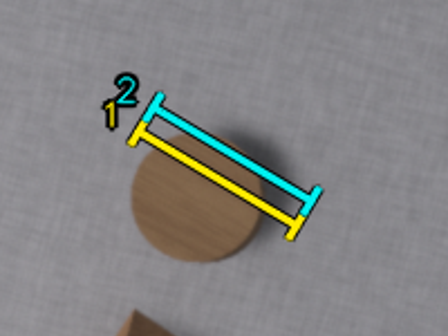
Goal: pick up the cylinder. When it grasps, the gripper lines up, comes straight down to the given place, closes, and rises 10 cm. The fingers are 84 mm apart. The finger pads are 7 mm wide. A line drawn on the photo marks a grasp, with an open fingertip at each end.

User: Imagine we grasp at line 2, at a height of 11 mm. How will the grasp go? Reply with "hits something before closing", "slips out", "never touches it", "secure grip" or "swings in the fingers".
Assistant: slips out
